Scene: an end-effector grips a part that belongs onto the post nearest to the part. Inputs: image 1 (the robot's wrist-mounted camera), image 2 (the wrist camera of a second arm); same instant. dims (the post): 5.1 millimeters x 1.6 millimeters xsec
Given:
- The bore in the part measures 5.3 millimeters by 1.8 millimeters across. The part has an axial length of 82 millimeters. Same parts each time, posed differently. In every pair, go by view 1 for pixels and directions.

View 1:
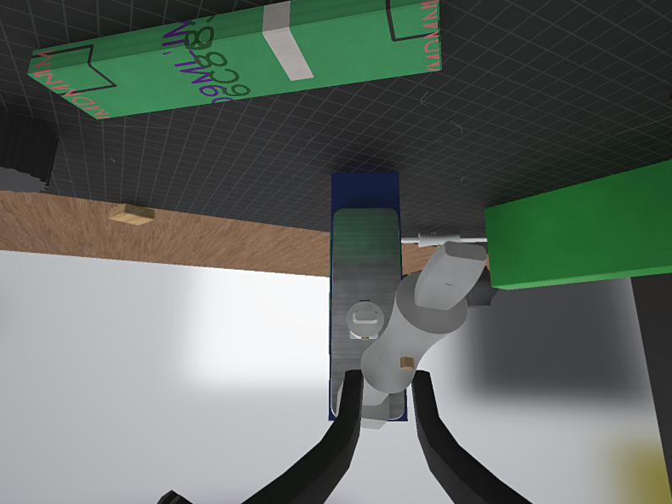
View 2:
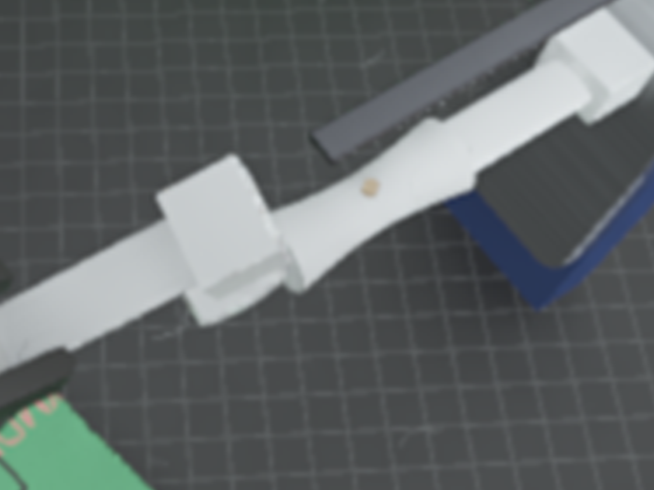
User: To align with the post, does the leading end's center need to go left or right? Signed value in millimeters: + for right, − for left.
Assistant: 2.2
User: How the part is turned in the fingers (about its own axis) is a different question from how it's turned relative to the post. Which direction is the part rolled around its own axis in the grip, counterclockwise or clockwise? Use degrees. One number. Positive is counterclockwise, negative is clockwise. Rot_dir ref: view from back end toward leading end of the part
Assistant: -2
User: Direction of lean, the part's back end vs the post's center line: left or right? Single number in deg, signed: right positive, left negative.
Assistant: 11
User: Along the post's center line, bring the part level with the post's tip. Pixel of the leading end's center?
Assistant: [358, 405]

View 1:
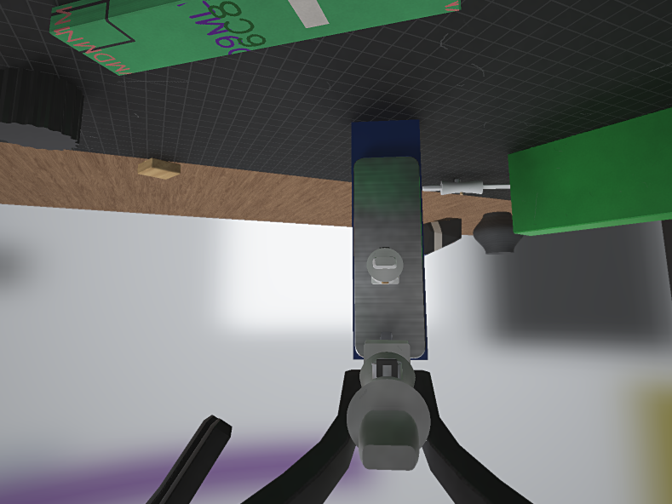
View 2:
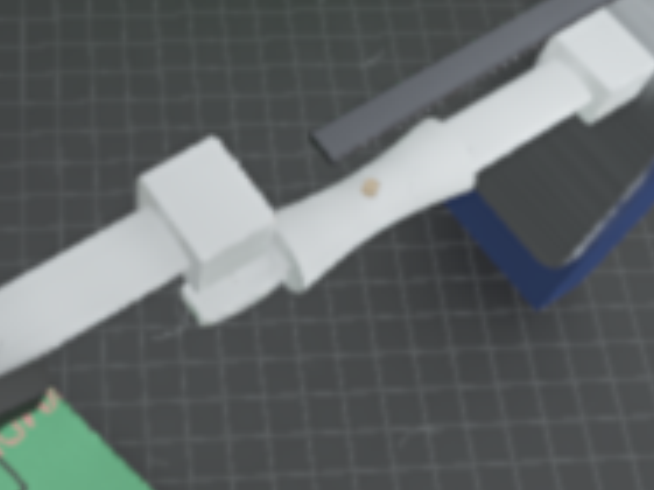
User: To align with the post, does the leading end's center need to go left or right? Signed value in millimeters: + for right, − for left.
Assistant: 0.0
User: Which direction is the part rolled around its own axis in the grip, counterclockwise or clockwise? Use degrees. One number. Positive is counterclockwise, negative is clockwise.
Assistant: 0
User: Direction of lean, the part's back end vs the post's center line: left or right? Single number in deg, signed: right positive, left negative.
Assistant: 0
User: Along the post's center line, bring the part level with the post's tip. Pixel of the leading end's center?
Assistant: [386, 350]

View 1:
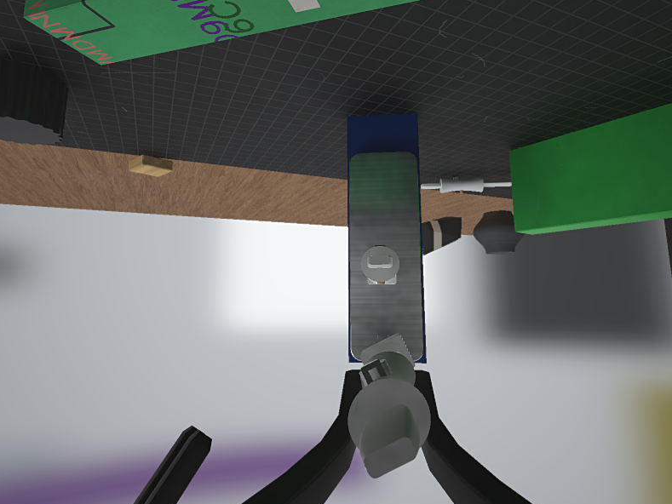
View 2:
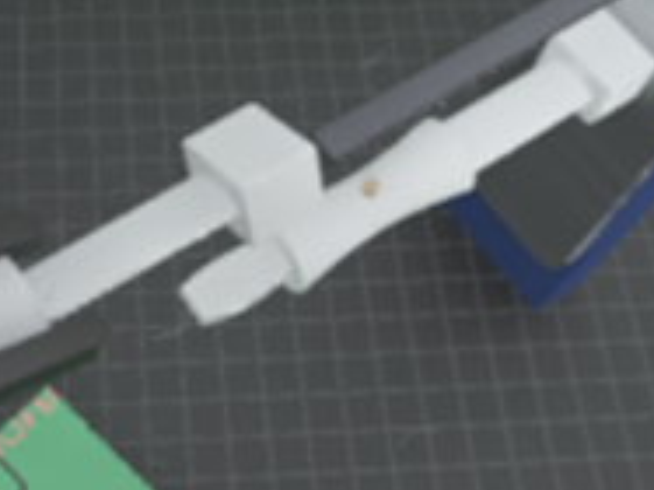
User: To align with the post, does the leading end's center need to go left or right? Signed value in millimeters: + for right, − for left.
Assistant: -1.6
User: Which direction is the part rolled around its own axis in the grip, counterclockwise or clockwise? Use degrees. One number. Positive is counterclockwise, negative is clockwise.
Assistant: 26
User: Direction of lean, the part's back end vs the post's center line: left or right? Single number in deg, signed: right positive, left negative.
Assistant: 0
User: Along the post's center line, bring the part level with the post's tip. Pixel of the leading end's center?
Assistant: [387, 354]

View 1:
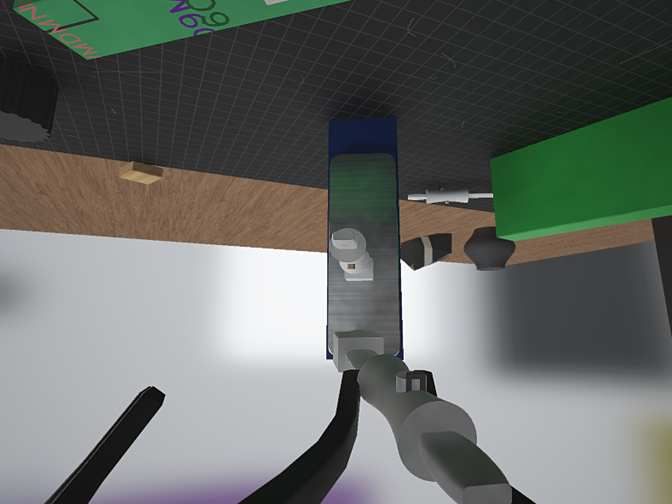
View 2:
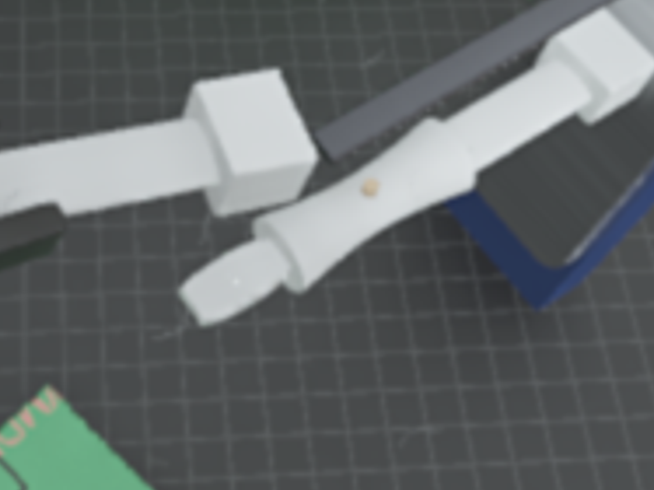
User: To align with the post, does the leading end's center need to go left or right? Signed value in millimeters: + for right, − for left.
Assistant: -2.3
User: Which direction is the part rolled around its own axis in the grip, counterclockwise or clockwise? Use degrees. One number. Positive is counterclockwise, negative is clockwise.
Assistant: -1
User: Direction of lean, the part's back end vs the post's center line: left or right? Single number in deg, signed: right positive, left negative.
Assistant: 15
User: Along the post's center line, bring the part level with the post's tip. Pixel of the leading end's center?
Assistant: [355, 346]
